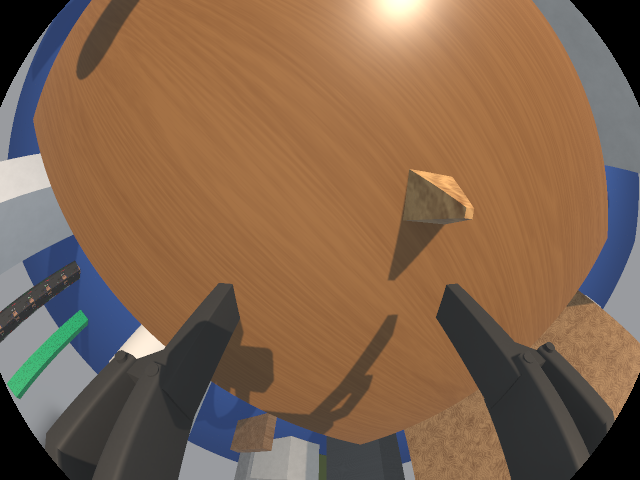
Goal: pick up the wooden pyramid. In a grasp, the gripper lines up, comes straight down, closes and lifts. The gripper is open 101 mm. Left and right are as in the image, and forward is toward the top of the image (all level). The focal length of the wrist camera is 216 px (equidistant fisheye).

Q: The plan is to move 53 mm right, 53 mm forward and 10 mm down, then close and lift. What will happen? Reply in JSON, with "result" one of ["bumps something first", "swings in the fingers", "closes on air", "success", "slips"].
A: {"result": "success"}

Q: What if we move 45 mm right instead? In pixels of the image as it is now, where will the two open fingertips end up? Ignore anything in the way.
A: (332, 306) and (500, 293)

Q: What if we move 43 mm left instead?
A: (169, 294) and (359, 307)

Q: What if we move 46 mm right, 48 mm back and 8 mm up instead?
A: (331, 379) and (479, 357)

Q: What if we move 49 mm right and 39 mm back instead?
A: (336, 359) and (481, 340)

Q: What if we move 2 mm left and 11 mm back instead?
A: (237, 319) and (432, 318)

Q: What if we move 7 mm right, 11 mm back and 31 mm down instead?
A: (267, 289) and (425, 288)
